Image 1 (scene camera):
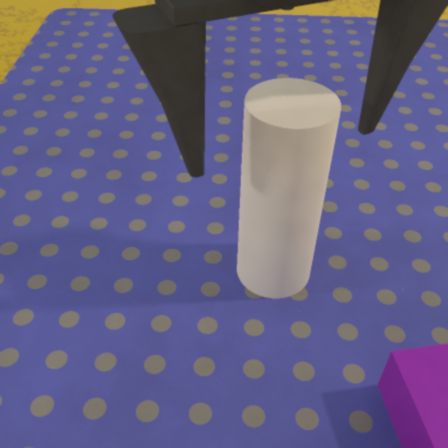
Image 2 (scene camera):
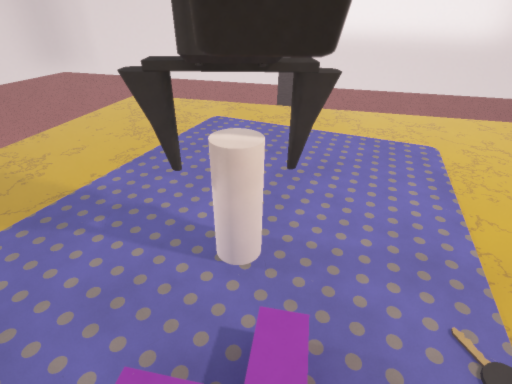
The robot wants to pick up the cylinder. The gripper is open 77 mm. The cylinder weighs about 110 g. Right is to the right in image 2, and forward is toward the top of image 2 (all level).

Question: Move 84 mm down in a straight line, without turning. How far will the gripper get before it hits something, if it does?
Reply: About 44 mm
